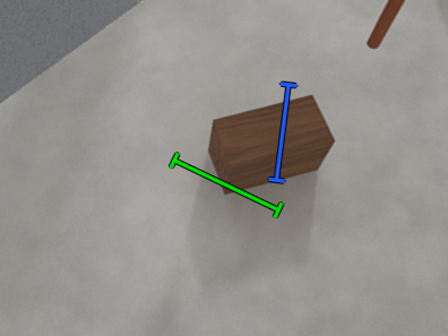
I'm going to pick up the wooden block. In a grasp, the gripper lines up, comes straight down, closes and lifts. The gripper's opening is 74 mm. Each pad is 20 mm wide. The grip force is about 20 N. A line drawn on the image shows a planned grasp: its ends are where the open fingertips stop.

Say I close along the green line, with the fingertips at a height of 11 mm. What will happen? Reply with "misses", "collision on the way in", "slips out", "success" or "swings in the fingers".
slips out
